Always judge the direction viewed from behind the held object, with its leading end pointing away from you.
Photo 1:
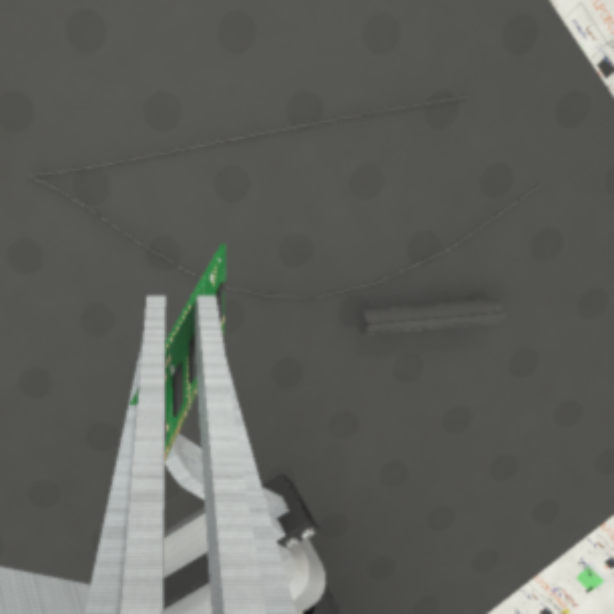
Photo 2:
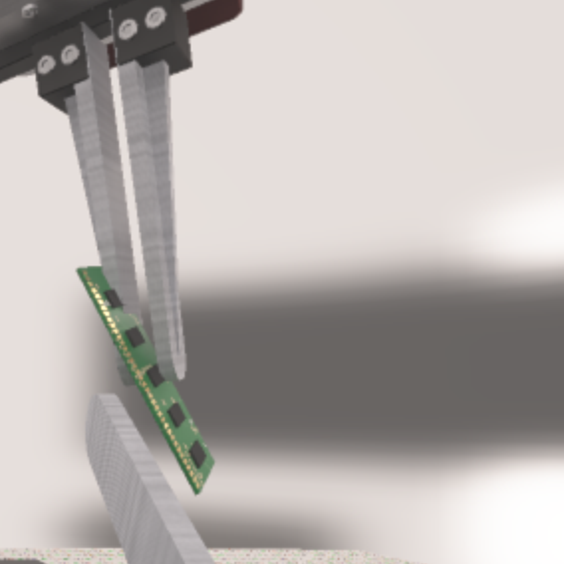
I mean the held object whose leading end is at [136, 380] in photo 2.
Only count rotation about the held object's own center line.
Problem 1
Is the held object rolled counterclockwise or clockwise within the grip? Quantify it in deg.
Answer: 19 deg clockwise
